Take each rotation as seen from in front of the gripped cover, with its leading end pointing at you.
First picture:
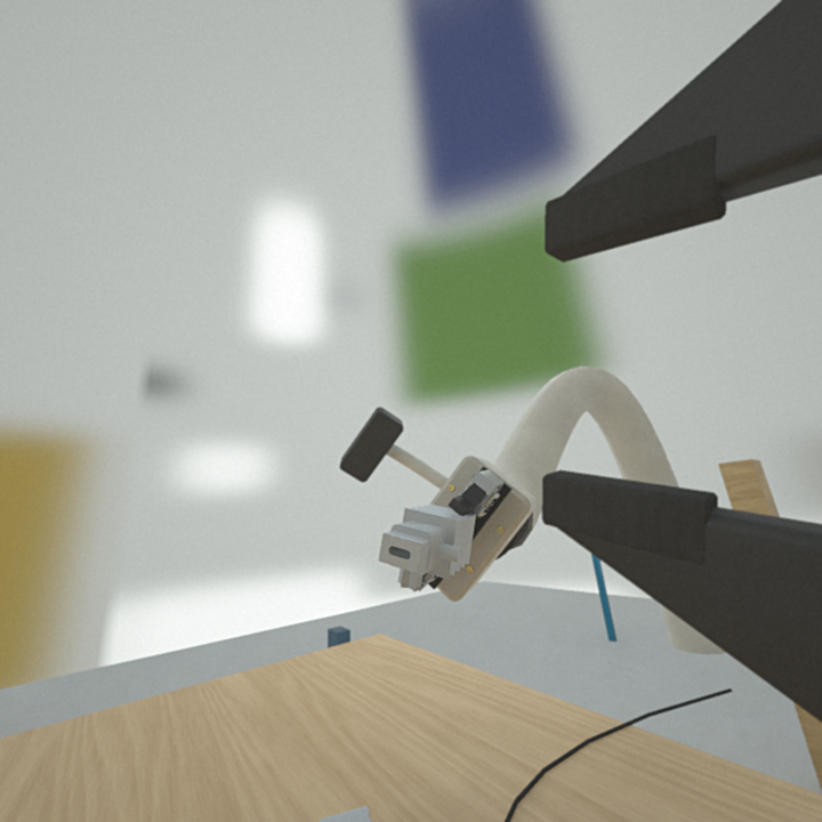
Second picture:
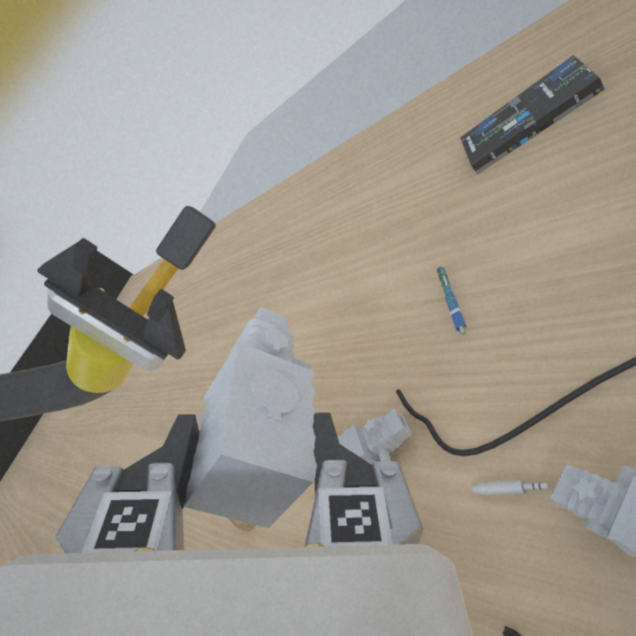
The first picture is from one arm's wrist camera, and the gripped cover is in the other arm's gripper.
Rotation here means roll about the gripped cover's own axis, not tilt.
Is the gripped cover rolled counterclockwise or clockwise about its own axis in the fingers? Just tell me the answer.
Counterclockwise
